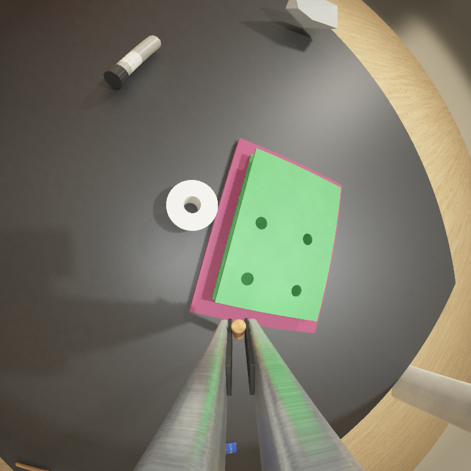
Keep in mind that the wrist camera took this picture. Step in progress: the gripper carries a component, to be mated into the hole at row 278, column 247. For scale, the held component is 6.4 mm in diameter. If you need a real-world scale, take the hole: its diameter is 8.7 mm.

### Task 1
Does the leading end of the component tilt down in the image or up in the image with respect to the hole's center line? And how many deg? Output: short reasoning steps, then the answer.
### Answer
Leading end at [238, 334]
50 mm back along its center line: [238, 326]
If it were straight, that would be at [270, 367]
The difference has a component of 39.7 px up in the image
At about 2.02 px/mm, that's 39.7 / 2.02 = 19.7 mm
Its back end leans asin(19.7 / 50) = 23° that way, so its leading end points down in the image
Final answer: Down, 23 deg

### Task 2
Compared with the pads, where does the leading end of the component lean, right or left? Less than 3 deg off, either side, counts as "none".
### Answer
none

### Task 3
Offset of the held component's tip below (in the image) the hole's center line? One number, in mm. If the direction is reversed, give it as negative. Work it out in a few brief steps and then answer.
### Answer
Leading end at [238, 334], hole at [247, 278]
Gap along the axis ≈ 2.7 mm
Pushed straight in, it lands at [236, 333]
Its miss has a component of 54.2 px down in the image
Scale that way ≈ 1.48 px/mm
Offset = 54.2 / 1.48 = 36.6 mm
Final answer: 36.6

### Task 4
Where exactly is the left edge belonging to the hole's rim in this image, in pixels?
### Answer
[241, 279]

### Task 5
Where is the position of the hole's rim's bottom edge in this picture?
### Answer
[247, 285]

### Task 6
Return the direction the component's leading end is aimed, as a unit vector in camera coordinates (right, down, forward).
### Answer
[0.02, 0.50, 0.87]

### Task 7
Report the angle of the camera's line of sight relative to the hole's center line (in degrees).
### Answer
20 deg

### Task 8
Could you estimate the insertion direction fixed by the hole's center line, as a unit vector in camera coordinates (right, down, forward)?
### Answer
[-0.26, 0.12, 0.96]

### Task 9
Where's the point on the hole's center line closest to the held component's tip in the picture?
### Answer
[248, 279]
